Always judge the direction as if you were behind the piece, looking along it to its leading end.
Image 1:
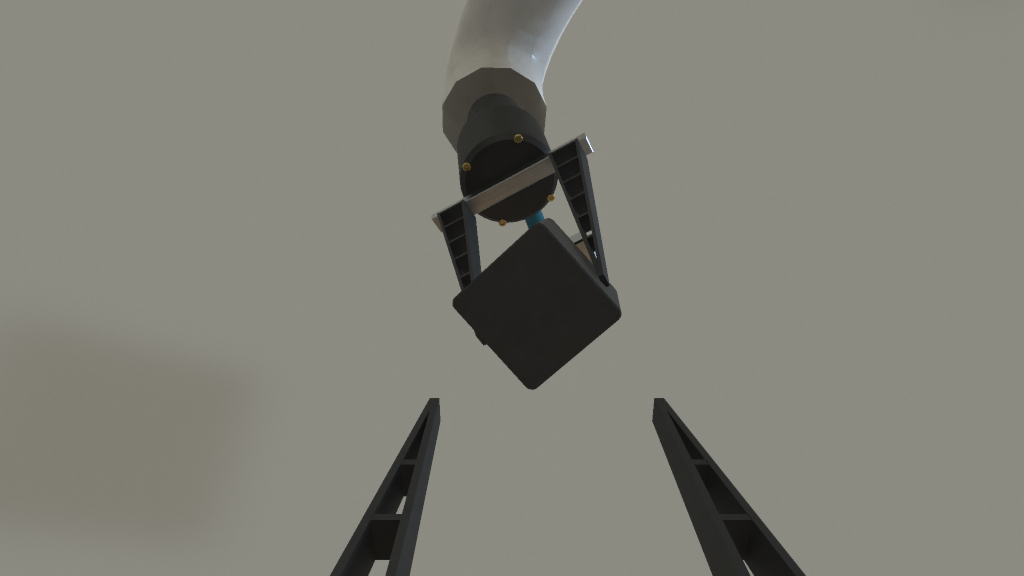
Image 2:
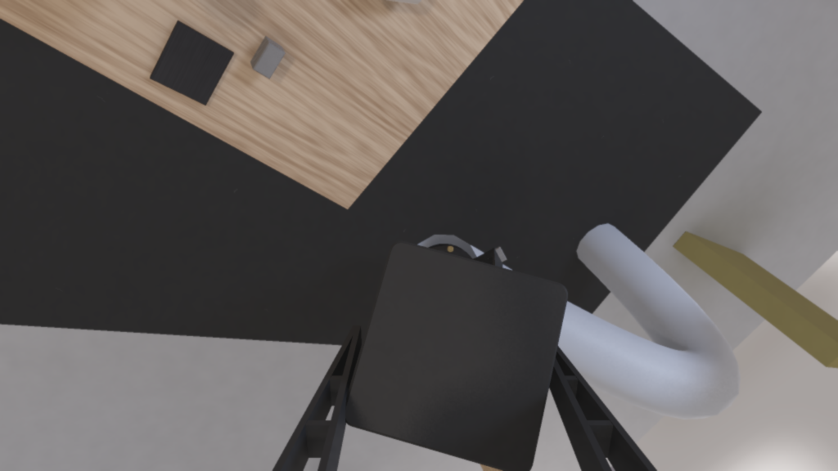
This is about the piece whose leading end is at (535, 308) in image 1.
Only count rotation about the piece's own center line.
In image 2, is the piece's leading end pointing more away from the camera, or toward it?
away

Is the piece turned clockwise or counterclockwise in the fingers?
clockwise
